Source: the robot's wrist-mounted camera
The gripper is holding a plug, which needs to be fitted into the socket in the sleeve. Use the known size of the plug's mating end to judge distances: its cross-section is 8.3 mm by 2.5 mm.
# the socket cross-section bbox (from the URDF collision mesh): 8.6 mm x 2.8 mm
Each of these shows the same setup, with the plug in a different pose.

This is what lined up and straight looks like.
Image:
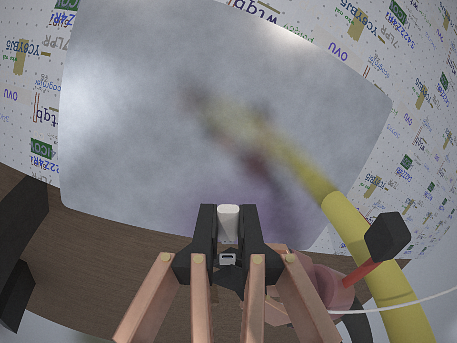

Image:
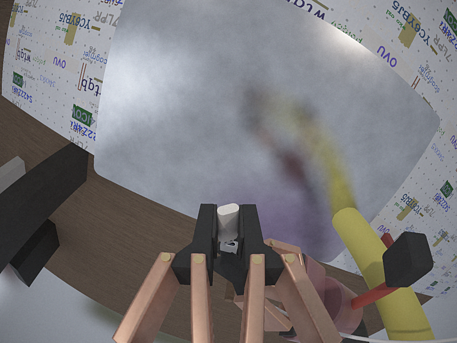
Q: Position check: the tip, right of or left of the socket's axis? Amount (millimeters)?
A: left, 1.0 mm

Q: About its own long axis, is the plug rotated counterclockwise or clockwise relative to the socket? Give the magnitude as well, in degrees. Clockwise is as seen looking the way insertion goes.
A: counterclockwise, 34.9°

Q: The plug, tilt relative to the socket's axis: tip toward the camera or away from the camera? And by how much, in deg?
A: 0.0°

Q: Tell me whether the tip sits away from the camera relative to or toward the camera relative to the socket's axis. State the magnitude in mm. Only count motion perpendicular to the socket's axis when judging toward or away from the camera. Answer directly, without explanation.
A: toward, 3.6 mm

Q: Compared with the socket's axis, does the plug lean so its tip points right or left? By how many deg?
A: 0.0°

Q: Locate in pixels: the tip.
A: [227, 242]

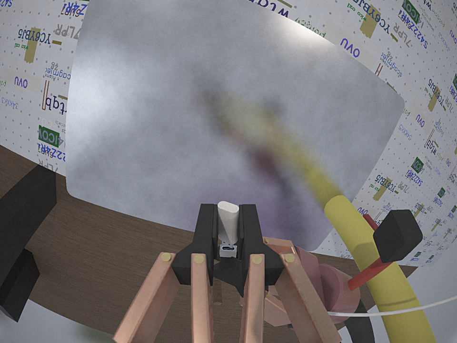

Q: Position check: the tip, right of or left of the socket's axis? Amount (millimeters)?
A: left, 0.5 mm

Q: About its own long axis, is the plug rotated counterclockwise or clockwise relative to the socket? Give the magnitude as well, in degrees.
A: clockwise, 23.1°

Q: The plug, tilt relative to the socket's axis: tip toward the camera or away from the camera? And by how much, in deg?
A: toward, 5.2°

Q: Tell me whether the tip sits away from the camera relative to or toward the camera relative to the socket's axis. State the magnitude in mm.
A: toward, 3.1 mm

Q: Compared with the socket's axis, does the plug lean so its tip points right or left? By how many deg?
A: 0.0°

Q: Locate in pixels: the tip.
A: [227, 245]

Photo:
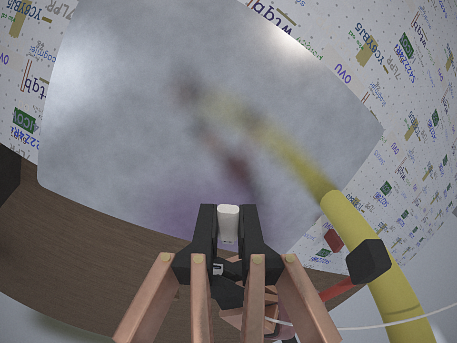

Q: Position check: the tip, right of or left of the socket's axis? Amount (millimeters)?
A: right, 1.7 mm

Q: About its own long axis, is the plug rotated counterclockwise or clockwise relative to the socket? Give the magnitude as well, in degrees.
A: clockwise, 6.4°

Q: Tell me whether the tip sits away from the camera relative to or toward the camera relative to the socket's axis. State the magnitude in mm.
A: away, 9.2 mm

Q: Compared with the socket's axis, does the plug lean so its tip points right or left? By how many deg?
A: right, 10.5°

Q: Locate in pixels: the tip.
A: [227, 242]

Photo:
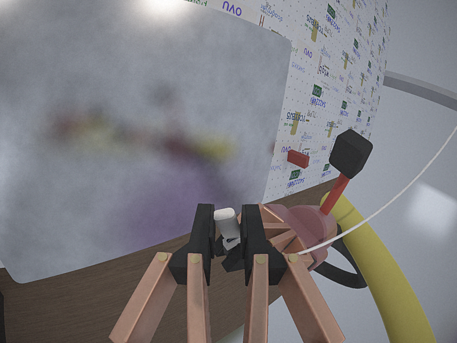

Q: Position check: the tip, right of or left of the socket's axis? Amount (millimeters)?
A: right, 1.2 mm

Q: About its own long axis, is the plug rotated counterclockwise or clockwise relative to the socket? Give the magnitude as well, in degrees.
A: clockwise, 25.7°

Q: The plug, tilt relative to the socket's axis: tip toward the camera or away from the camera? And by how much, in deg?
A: away, 6.3°

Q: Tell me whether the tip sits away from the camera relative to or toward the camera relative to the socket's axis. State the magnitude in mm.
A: away, 0.8 mm

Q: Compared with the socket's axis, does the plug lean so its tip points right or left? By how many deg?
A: right, 8.9°

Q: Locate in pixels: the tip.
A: [233, 236]

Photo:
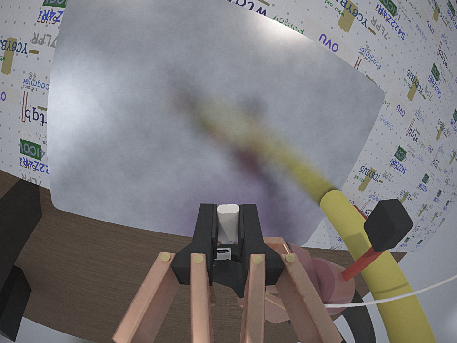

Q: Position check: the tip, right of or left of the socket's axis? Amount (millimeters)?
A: right, 3.6 mm

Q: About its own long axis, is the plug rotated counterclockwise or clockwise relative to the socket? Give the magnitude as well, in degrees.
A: counterclockwise, 1.7°

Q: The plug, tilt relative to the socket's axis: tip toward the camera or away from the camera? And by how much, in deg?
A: 0.0°

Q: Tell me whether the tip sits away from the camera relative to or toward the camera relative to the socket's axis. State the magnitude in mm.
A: away, 0.8 mm

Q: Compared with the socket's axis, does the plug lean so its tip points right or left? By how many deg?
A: 0.0°

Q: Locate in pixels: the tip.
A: [227, 242]
